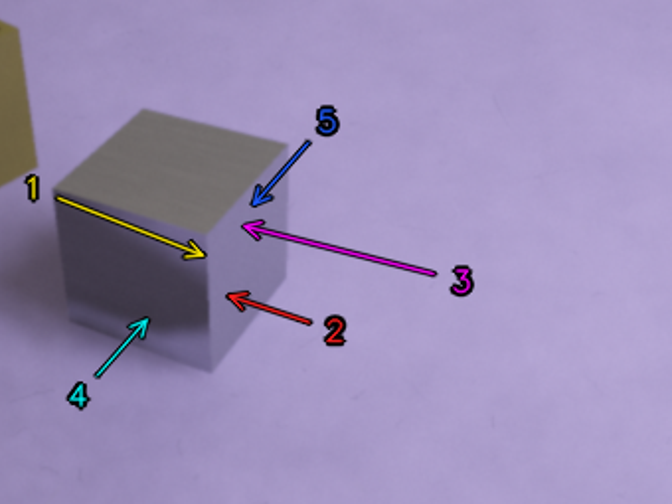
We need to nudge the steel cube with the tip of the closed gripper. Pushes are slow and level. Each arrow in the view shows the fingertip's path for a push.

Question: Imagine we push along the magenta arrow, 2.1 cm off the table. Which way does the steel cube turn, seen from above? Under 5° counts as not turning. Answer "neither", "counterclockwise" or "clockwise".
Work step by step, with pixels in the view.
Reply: The push goes from (434, 274) to (244, 226).
In the view, it goes mostly left.
The center of mass is at (175, 235). Projected to the push's height, it's at (176, 241).
The push's line passes above the center of mass.
Pushing left, above the center of mass, turns it counterclockwise.
Answer: counterclockwise
